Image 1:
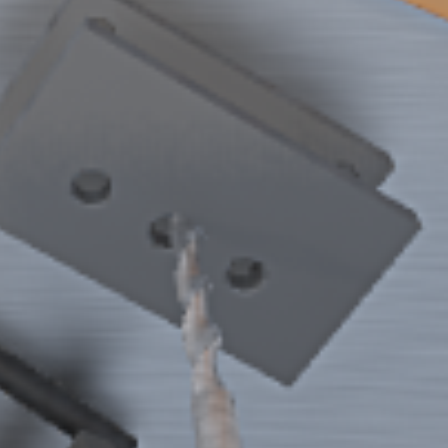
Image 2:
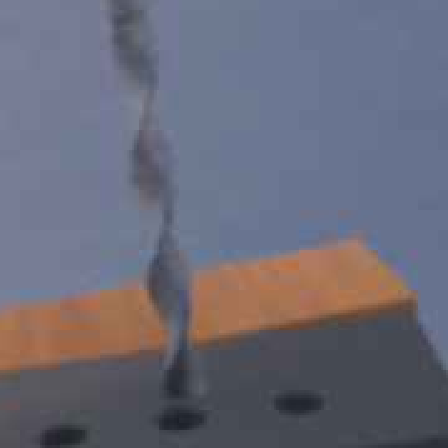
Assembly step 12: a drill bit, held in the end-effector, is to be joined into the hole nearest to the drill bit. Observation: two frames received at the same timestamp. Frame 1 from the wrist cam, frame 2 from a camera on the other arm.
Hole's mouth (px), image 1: [169, 233]
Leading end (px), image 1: [186, 225]
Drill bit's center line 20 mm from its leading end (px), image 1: [198, 308]
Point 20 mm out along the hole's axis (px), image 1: [180, 317]
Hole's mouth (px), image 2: [181, 418]
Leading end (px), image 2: [185, 394]
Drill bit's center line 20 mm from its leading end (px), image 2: [157, 208]
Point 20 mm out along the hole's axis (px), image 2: [152, 230]
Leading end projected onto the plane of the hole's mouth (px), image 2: [187, 405]
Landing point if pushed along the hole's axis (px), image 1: [185, 220]
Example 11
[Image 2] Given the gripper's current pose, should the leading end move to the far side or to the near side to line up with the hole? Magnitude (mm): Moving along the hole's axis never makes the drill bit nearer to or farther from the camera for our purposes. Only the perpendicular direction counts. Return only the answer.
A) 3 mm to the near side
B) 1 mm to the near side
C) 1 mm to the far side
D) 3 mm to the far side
A
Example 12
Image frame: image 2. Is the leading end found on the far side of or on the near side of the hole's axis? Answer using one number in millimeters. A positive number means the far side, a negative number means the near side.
+3
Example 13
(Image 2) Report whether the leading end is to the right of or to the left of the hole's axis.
Right
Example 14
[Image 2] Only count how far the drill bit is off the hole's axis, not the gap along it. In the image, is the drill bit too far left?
No
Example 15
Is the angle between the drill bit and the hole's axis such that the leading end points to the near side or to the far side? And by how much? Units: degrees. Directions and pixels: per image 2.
0°
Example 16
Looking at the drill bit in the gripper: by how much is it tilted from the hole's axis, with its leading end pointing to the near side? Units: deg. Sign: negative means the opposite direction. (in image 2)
0
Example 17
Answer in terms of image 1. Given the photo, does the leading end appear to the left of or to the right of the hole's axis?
Right
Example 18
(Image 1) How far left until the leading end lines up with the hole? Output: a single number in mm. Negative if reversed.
+2
